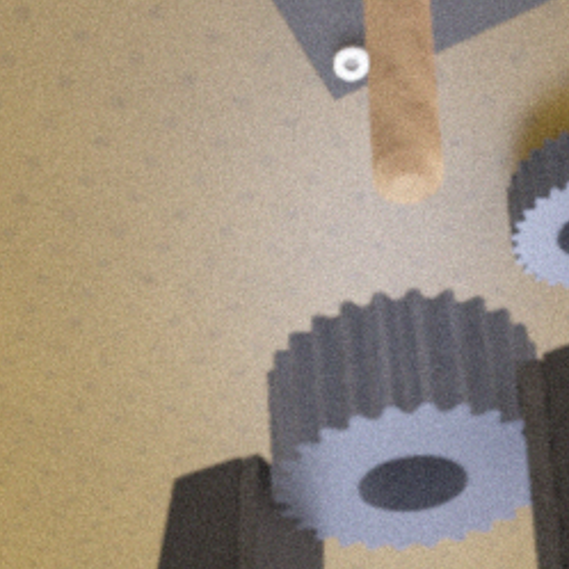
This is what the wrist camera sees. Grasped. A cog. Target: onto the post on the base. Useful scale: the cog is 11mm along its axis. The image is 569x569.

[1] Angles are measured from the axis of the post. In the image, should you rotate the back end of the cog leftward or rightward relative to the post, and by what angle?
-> Leftward, 2°

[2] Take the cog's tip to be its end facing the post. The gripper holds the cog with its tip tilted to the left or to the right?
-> The tip is tilted to the left.

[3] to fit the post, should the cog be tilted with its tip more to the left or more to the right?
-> right

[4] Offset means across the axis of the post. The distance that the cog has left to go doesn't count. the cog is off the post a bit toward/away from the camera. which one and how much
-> toward, 3 mm

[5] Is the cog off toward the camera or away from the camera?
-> toward the camera

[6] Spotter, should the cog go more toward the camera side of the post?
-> No

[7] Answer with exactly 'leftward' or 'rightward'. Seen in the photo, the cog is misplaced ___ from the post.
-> leftward

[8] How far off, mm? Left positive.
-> 2 mm

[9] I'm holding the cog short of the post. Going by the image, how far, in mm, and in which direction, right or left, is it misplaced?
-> 2 mm, left

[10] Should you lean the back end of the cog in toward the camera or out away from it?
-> toward
